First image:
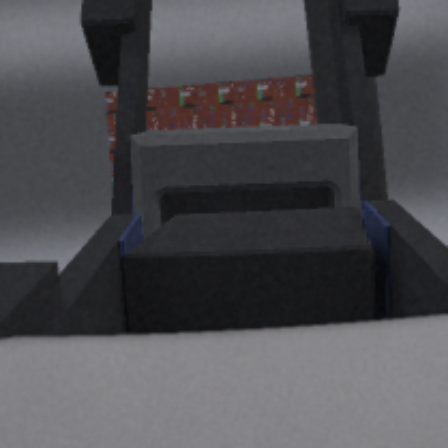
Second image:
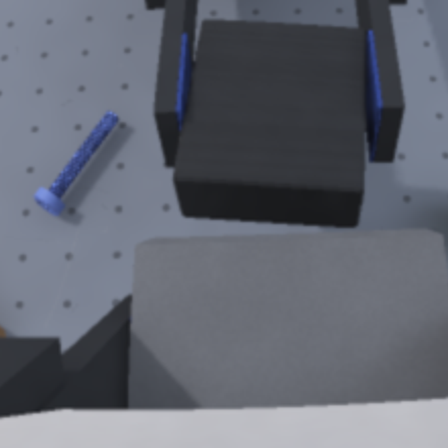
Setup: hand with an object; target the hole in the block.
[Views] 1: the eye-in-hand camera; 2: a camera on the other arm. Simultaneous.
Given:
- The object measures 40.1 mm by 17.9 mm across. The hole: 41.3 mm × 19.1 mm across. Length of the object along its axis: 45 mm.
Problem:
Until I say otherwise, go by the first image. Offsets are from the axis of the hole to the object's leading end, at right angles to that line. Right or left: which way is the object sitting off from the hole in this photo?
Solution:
right

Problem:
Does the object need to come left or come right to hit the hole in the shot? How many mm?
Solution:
Left, 4 mm

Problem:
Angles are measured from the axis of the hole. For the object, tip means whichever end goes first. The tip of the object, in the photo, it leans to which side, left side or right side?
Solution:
right

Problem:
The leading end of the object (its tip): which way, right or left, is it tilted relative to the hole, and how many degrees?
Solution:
Right, 6°

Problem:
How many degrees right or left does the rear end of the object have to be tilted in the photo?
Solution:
6° right.

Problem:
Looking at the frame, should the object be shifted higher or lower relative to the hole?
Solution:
Higher
